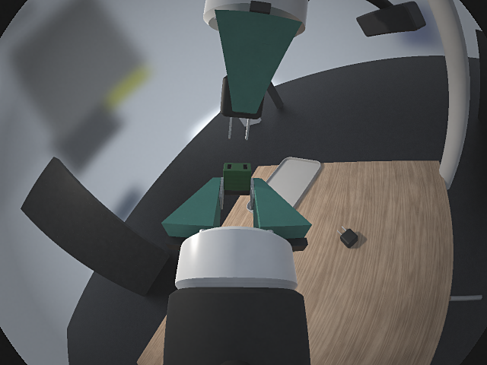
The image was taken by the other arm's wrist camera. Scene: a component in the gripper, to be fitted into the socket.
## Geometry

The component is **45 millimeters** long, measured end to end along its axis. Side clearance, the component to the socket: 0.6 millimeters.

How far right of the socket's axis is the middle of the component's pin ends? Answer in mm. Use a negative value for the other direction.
0.0
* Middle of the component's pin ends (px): (237, 138)
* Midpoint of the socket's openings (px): (237, 166)
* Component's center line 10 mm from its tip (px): (239, 125)
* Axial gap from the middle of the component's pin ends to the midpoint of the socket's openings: 23.4 mm
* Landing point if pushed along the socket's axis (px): (237, 166)
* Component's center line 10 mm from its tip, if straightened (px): (238, 125)
